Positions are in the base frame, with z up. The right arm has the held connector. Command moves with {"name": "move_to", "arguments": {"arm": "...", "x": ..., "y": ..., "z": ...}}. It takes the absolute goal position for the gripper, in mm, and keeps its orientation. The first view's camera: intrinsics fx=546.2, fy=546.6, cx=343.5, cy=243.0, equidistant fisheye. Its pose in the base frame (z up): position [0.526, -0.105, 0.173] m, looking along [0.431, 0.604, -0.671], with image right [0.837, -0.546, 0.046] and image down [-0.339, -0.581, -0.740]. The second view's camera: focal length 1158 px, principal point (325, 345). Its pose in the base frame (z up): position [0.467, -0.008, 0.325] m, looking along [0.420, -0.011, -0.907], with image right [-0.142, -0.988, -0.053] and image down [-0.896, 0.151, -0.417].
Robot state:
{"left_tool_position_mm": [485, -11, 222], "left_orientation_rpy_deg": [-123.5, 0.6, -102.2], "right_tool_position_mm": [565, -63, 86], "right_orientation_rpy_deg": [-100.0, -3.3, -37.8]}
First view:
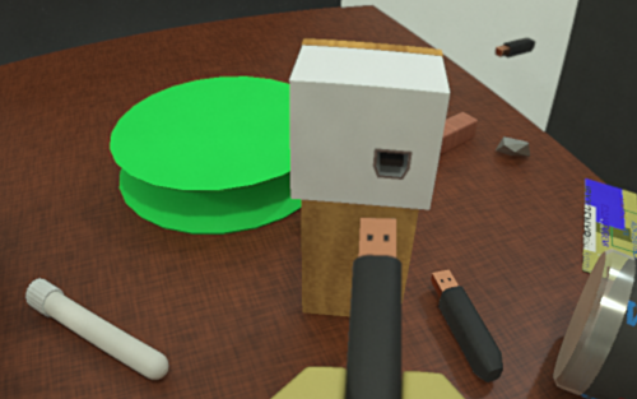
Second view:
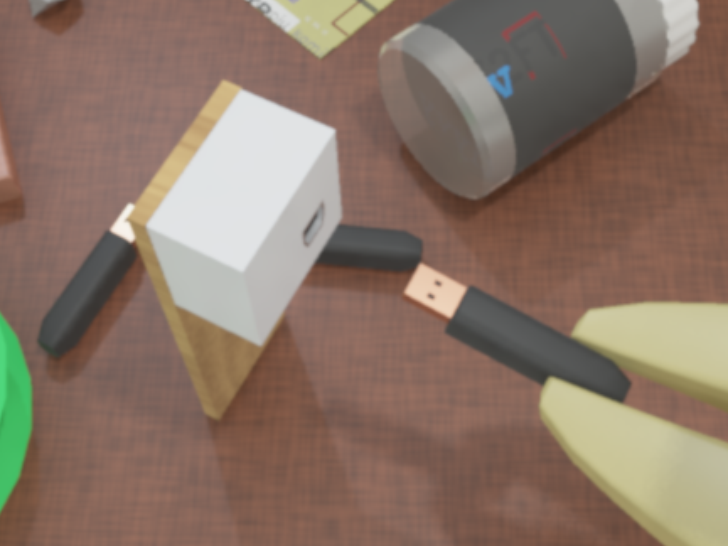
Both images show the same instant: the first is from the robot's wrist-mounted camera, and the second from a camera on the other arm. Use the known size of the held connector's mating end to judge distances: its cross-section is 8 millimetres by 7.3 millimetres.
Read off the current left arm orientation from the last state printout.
[-123.5, 0.6, -102.2]
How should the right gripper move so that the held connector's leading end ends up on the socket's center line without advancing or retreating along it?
{"name": "move_to", "arguments": {"arm": "right", "x": 567, "y": -65, "z": 86}}
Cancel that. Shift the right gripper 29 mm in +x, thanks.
{"name": "move_to", "arguments": {"arm": "right", "x": 594, "y": -63, "z": 86}}
